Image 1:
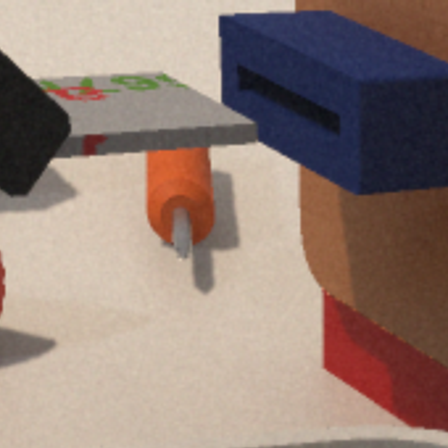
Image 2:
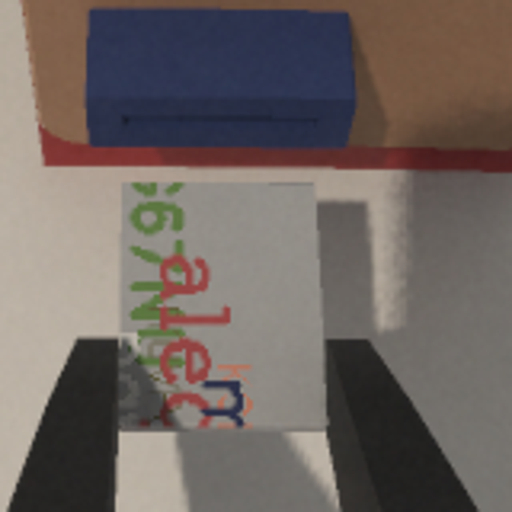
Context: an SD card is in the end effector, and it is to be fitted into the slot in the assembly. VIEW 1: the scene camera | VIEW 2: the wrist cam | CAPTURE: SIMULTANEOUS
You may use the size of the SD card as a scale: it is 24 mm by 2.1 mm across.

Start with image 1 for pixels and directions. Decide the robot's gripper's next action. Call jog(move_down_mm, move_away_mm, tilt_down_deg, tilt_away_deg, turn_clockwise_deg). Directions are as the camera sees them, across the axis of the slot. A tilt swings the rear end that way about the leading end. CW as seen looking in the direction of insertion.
jog(0.1, -0.4, 0, 0, 0)
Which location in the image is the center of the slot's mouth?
[286, 102]
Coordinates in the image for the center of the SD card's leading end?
[209, 106]
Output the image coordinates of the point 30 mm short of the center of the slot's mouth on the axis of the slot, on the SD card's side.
[26, 119]
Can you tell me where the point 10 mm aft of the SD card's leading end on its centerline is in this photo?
[123, 111]
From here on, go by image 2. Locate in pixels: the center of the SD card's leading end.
[218, 185]
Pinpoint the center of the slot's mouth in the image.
[219, 123]
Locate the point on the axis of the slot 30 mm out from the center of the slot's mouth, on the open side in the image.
[224, 339]
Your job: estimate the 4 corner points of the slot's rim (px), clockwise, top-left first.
[122, 116], [317, 118], [315, 130], [122, 128]
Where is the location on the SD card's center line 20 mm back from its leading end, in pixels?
[221, 333]
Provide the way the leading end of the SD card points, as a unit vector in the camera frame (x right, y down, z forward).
[0.00, -0.93, 0.37]
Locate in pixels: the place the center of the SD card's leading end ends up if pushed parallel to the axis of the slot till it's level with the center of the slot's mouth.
[216, 123]
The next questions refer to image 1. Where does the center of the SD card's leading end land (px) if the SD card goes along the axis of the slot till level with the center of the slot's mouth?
[285, 101]
